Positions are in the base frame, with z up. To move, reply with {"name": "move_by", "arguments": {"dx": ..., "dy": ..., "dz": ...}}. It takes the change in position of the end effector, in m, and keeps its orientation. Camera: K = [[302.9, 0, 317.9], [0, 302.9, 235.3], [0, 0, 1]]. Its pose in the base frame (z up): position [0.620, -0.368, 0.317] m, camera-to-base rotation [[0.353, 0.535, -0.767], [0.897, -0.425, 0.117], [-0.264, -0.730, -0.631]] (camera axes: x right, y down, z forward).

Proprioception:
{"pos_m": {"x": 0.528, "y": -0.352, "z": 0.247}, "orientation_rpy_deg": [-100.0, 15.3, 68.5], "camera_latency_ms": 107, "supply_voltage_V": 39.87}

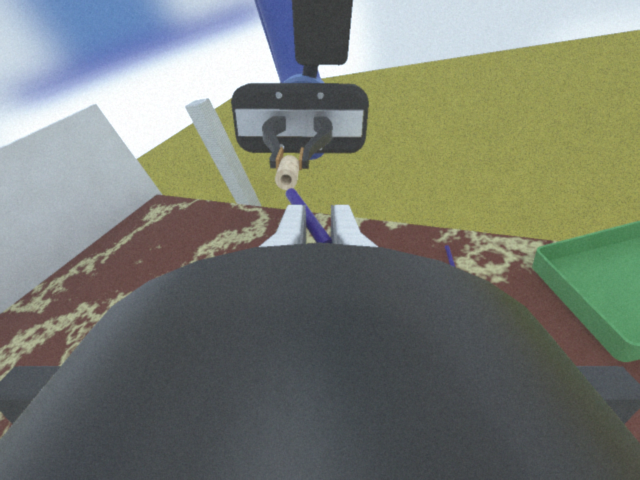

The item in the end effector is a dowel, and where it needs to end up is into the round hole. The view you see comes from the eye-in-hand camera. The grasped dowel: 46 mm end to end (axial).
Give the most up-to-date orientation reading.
[-100.0, 15.3, 68.5]
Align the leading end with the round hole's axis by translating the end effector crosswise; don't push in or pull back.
{"name": "move_by", "arguments": {"dx": -0.001, "dy": -0.001, "dz": 0.004}}
